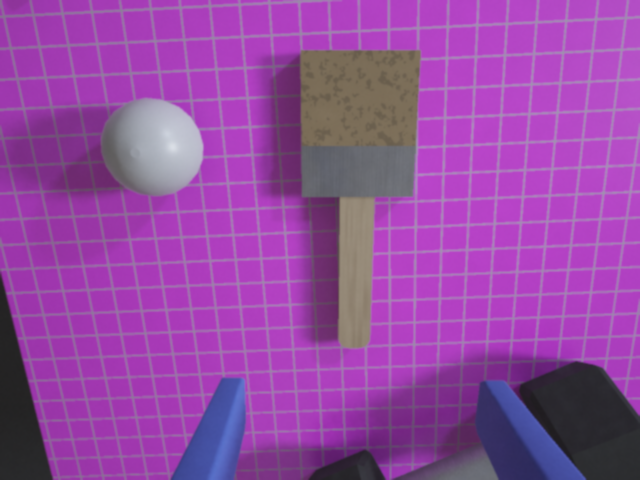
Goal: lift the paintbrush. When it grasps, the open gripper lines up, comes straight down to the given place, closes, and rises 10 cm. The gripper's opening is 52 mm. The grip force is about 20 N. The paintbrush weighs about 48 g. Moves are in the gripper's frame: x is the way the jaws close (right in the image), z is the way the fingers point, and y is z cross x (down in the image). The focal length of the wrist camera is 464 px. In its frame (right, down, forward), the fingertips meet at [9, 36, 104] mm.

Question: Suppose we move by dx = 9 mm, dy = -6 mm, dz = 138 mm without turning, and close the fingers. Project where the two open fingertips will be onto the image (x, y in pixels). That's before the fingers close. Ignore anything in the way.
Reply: [304, 223] and [407, 224]

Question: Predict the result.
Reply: The fingers miss it, and close on air.
